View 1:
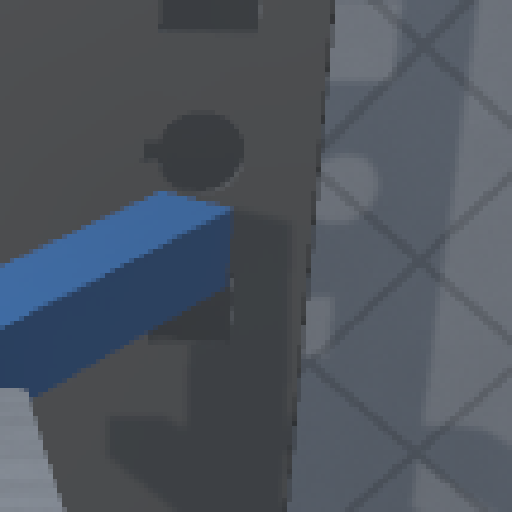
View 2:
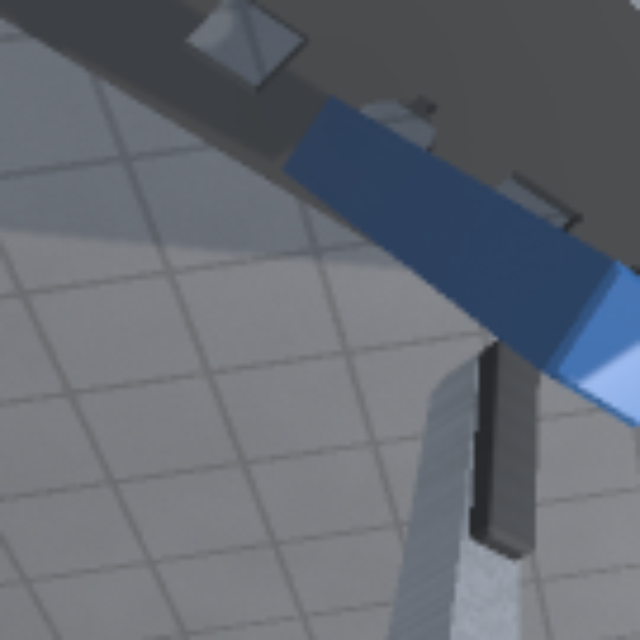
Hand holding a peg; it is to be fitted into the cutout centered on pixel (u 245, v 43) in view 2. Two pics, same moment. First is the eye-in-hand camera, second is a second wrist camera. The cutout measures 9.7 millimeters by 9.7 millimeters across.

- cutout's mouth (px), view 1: (191, 308)
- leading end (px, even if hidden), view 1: (196, 237)
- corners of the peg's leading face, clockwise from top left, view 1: (167, 195), (230, 210), (225, 279), (163, 262)
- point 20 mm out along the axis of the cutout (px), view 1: (192, 379)
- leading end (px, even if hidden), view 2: (339, 153)
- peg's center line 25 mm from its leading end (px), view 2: (425, 211)
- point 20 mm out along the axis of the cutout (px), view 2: (231, 160)
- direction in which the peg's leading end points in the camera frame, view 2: [-0.47, -0.24, 0.85]
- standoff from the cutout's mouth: 8.9 mm
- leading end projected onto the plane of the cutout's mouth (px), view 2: (341, 103)
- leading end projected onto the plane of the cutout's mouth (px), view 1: (195, 211)

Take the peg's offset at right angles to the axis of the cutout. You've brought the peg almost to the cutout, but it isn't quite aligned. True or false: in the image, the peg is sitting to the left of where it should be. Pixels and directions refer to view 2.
False

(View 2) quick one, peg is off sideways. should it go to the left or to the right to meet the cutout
to the left

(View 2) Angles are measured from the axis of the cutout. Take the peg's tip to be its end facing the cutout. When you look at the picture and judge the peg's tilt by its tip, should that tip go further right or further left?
The tip should go further right.

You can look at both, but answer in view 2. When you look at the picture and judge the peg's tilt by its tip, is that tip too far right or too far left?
The tip is too far left.

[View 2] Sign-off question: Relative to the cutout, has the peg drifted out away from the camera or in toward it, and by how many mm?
Out away from the camera, 6.8 mm

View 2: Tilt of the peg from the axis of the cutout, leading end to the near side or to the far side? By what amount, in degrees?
26.8° to the far side

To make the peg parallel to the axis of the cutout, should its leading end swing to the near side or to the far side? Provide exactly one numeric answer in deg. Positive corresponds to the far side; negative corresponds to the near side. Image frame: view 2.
-26.8

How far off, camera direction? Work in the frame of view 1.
12.5 mm too close to the camera.

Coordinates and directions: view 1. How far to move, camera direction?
12.5 mm away from the camera.
